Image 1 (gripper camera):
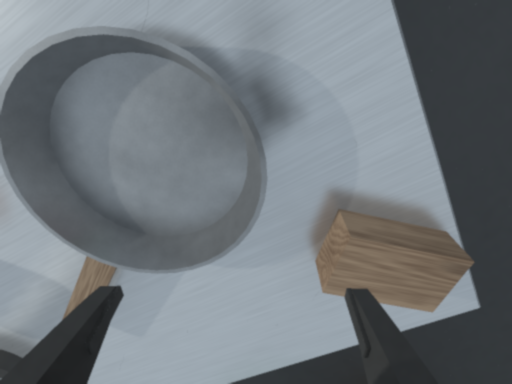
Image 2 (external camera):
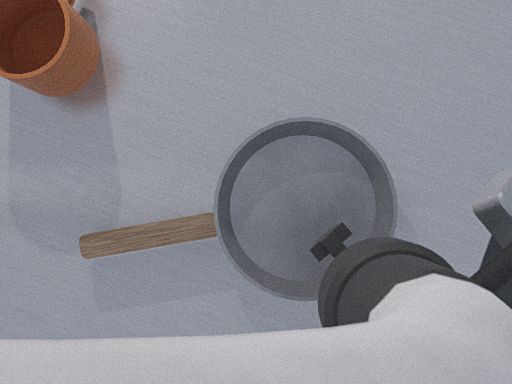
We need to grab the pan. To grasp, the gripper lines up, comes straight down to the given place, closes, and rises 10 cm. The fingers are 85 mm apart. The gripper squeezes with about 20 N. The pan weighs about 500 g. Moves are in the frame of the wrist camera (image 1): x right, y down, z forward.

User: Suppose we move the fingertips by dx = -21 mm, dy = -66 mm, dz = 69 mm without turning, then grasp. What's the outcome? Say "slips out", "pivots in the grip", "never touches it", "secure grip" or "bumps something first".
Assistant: pivots in the grip
